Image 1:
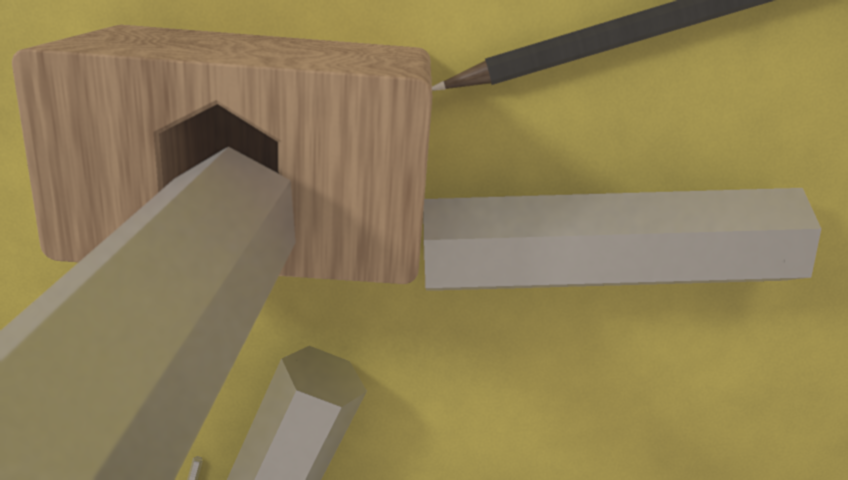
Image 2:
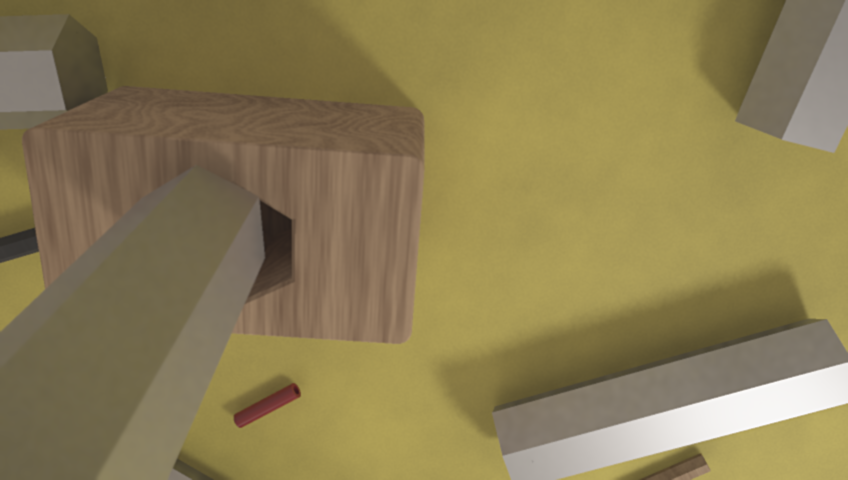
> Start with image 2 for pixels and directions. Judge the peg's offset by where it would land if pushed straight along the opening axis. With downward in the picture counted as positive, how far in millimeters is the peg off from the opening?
-8.1 mm
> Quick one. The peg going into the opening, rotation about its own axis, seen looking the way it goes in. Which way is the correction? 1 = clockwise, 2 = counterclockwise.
1
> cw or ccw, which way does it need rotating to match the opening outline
cw
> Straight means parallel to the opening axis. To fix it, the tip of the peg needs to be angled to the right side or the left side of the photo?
It needs to be angled to the right side.
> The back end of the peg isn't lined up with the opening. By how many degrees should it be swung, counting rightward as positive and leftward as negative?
-2.1°
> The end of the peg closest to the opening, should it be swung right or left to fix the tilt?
It should be swung right.
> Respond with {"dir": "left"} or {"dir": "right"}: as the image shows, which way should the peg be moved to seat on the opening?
{"dir": "right"}
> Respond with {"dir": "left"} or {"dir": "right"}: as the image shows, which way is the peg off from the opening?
{"dir": "left"}
